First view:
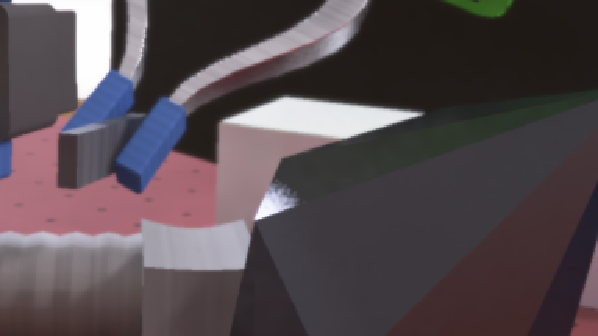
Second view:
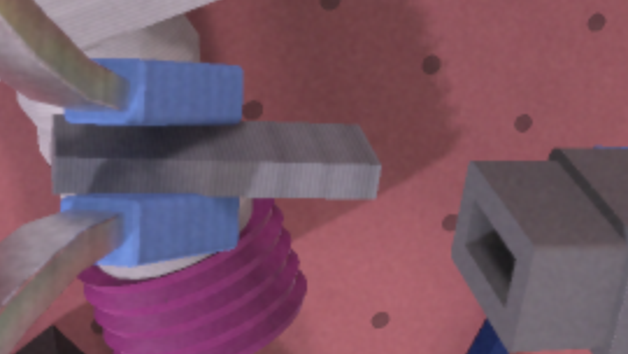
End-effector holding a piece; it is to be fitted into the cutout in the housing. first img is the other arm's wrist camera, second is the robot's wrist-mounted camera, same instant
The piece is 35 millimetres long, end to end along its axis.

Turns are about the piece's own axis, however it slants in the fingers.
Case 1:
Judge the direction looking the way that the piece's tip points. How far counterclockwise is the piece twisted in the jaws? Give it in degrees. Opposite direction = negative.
-23.1
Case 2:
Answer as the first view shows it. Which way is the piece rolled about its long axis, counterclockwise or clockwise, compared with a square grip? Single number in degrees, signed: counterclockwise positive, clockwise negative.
23.1
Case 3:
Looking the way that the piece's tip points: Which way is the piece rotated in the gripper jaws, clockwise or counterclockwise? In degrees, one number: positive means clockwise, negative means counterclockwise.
23.1
